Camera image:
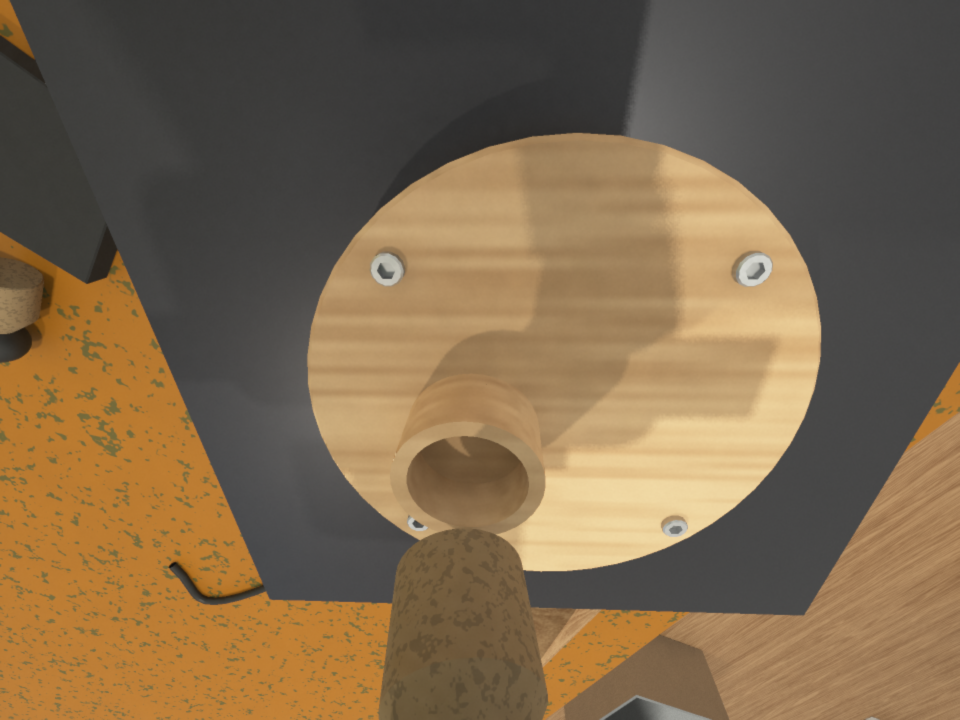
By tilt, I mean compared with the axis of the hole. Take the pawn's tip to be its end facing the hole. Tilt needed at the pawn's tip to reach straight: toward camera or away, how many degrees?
Toward, 5°
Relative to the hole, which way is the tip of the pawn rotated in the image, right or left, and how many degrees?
Left, 7 degrees
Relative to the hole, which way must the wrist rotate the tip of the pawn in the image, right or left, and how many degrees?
Right, 7 degrees
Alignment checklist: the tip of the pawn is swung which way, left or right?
left
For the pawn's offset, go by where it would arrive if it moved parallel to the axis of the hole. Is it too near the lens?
No
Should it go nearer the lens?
Yes
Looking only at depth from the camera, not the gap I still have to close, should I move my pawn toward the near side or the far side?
Toward the near side.
